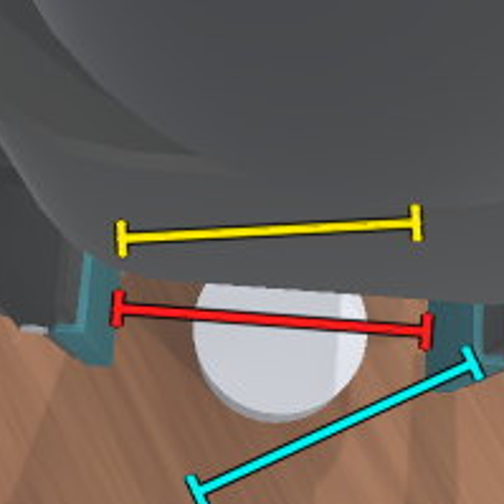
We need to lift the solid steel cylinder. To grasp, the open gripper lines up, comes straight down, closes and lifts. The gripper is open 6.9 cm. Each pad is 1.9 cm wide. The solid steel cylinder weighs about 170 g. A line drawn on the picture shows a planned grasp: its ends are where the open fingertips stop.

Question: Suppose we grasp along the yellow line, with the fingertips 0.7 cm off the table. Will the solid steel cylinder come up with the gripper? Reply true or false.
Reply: false
